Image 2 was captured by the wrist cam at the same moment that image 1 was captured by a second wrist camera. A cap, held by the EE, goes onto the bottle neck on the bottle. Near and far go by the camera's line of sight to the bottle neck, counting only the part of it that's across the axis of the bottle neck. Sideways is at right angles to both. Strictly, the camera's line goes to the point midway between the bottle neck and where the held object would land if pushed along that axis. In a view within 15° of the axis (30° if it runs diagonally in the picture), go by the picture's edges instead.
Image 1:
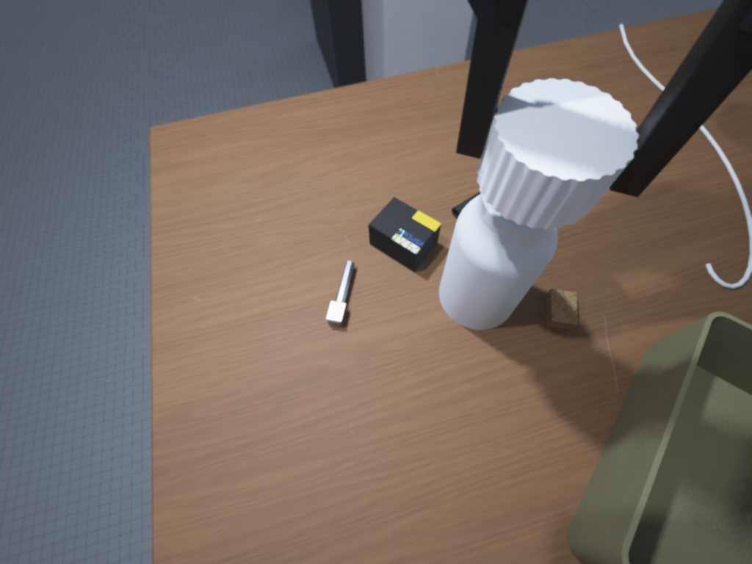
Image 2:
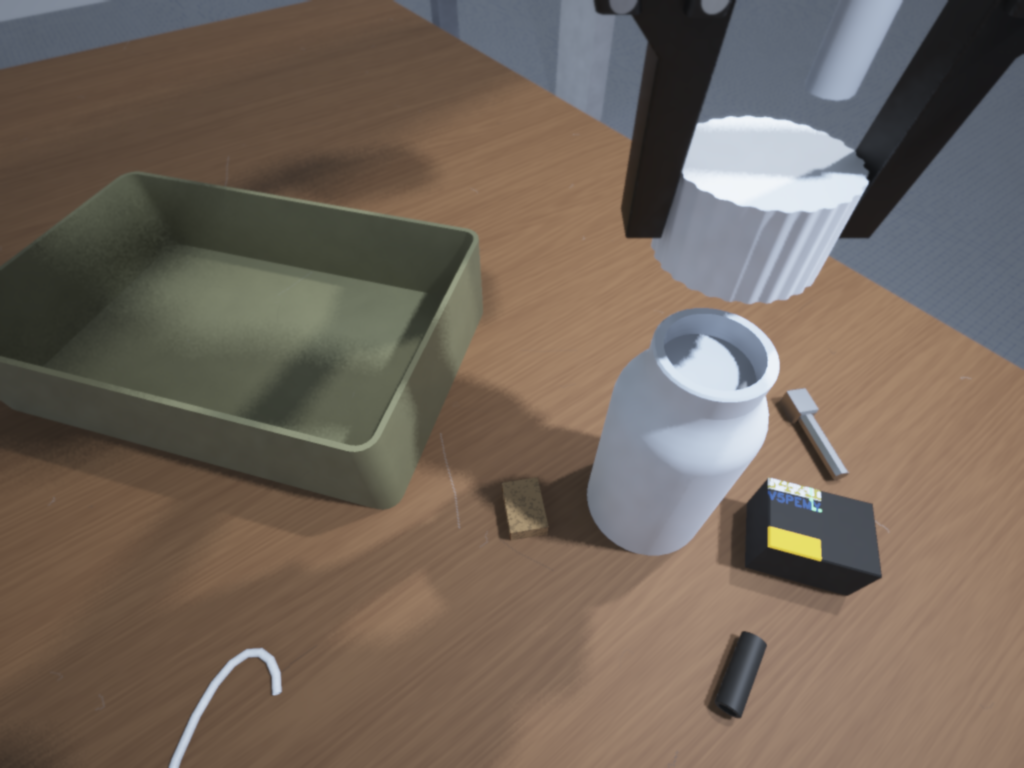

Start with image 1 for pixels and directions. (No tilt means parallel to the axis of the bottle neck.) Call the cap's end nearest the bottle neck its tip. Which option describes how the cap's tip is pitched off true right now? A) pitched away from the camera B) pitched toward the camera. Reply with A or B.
A

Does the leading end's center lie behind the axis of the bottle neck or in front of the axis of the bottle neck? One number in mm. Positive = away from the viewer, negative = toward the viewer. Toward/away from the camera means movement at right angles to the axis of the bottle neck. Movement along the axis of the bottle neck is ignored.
-14.7
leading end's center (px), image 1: (535, 180)
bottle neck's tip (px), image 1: (523, 195)
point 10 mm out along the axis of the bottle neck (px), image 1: (530, 180)
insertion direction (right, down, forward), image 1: [0.03, 0.46, 0.89]
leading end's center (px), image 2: (732, 249)
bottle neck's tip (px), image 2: (715, 350)
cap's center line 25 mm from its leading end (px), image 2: (765, 161)
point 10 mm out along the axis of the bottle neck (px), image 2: (726, 326)
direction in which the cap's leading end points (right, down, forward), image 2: [0.02, 0.63, 0.78]
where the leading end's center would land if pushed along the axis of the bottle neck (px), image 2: (705, 314)
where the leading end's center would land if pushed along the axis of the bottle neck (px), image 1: (516, 220)
